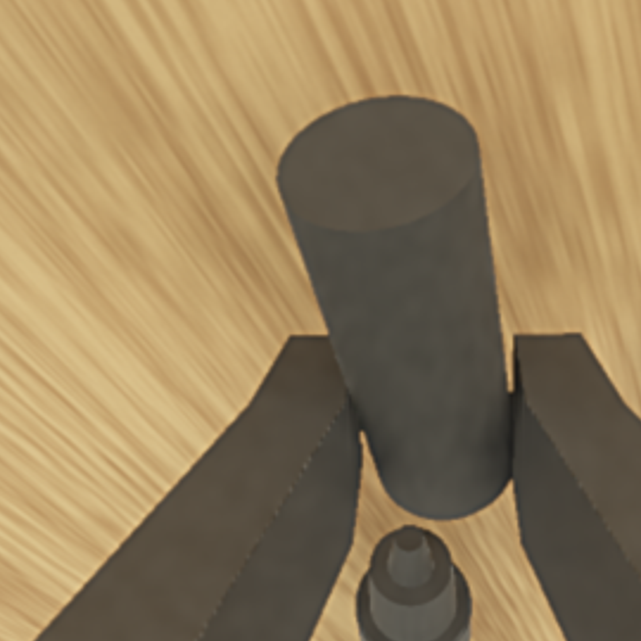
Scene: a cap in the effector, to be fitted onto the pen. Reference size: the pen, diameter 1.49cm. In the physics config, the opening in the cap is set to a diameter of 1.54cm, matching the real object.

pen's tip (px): x=409, y=537
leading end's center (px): x=446, y=457
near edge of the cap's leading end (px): x=449, y=521
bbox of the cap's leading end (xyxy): [377, 398, 517, 522]
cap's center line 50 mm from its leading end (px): x=376, y=158
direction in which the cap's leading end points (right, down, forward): [0.15, 0.67, 0.73]
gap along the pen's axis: 26.7 mm
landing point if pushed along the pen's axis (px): x=446, y=551

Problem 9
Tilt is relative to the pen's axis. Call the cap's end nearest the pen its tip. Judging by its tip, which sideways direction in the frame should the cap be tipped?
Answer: Left

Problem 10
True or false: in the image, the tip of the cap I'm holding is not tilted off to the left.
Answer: True

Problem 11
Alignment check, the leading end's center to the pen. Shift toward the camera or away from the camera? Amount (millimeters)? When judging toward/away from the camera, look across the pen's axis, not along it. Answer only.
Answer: away, 2.3 mm

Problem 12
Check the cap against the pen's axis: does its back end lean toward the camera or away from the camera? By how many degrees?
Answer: 0.0 degrees

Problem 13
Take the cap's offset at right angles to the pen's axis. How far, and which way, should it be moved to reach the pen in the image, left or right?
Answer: 5.5 mm left
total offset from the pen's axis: 6.0 mm
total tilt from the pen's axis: 7.1 degrees
